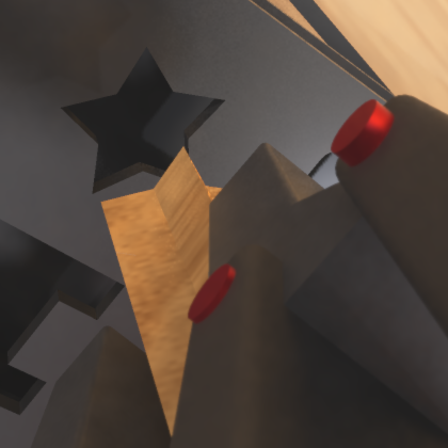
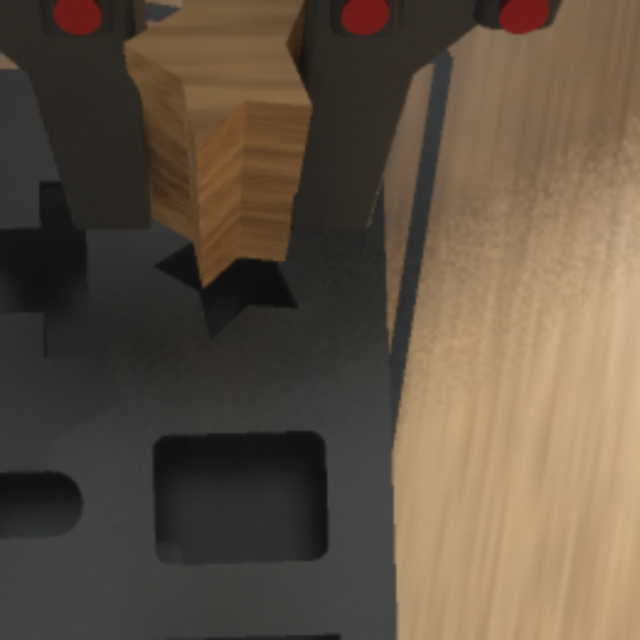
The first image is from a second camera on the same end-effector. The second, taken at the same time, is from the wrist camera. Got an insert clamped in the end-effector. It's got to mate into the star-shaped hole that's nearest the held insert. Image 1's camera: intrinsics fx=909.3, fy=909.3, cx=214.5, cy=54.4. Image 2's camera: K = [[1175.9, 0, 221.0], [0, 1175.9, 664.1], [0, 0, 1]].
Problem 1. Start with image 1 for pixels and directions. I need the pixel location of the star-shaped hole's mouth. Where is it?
(144, 128)
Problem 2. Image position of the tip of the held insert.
(177, 219)
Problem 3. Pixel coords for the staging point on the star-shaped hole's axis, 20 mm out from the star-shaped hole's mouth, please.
(169, 194)
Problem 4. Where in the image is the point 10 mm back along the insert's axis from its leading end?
(196, 264)
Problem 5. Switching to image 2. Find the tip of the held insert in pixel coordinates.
(225, 217)
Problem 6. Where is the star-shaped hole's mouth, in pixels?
(233, 263)
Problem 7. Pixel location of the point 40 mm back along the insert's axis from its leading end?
(227, 89)
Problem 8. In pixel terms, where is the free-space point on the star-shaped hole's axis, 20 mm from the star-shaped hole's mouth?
(234, 215)
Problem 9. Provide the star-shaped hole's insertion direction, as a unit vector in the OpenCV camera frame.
[0.00, 0.00, 1.00]
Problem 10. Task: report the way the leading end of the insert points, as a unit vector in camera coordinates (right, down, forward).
[0.00, -0.04, 1.00]
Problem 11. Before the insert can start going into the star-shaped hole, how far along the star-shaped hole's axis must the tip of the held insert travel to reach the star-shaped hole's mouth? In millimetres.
23 mm
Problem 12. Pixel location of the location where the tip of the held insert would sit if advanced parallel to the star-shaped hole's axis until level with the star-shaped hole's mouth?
(225, 273)
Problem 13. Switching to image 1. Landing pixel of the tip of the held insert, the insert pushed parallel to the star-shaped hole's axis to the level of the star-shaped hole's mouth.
(146, 139)
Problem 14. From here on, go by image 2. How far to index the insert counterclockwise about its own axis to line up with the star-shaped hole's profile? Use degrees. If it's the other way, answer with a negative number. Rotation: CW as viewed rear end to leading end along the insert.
2
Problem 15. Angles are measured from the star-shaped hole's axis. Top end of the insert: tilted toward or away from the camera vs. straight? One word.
toward
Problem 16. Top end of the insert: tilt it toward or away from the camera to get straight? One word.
away
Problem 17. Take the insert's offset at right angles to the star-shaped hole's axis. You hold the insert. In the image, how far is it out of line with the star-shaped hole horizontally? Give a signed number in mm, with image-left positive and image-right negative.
+1 mm
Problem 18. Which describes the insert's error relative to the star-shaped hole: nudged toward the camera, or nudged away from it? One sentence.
It's nudged toward the camera.
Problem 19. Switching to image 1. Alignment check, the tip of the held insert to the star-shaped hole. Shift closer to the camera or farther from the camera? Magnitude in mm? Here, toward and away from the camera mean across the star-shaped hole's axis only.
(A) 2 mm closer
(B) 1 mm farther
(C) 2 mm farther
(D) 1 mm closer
A
